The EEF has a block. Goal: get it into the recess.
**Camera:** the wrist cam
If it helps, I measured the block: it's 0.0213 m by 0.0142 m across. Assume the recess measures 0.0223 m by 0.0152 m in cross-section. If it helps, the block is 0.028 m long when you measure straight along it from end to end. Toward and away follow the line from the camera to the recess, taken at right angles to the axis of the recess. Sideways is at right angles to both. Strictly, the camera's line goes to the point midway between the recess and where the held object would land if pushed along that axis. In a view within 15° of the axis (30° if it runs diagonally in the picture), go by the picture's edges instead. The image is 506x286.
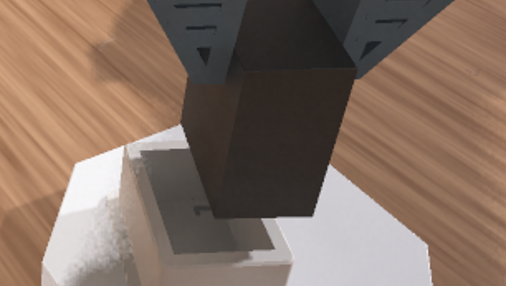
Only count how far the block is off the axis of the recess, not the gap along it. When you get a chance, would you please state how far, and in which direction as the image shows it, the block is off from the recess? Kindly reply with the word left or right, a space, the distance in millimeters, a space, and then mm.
right 4.8 mm
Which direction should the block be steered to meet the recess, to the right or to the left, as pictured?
It should be steered to the left.
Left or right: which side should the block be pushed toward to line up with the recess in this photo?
left
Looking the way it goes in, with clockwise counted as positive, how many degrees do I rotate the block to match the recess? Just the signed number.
-2
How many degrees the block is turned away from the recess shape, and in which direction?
2° clockwise
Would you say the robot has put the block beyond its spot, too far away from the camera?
Yes
